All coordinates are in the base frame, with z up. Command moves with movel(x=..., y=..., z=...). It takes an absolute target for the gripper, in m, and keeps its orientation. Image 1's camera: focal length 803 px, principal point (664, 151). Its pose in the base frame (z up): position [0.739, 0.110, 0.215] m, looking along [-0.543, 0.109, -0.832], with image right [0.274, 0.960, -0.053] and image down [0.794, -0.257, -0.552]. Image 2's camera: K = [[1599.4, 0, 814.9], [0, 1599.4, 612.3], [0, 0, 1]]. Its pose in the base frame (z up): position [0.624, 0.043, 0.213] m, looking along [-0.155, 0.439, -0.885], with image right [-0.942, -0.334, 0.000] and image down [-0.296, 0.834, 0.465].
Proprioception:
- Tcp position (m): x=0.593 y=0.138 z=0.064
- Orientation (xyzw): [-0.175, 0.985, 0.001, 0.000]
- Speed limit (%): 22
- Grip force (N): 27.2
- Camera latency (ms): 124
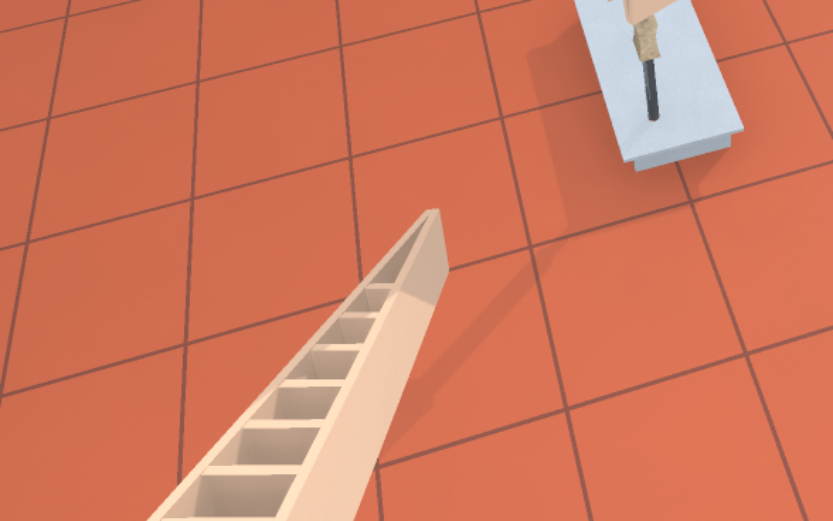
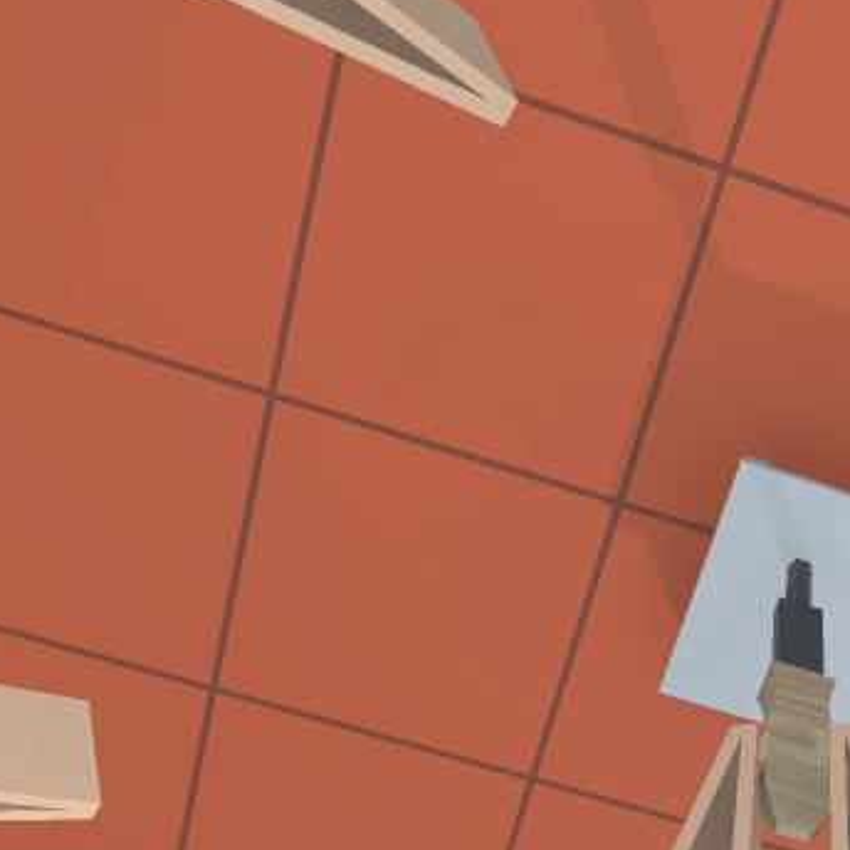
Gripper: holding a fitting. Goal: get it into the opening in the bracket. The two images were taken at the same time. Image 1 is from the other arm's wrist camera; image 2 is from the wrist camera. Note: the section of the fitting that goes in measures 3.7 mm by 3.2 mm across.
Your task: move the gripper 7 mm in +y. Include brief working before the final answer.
Now at x=0.593 y=0.138 z=0.064
Move by x=0.000 y=0.007 z=0.000
x: 0.593 + 0.000 = 0.593
y: 0.138 + 0.007 = 0.145
z: 0.064 + 0.000 = 0.064
So: movel(x=0.593, y=0.145, z=0.064)
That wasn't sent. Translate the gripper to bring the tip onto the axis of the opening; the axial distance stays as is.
movel(x=0.593, y=0.138, z=0.064)
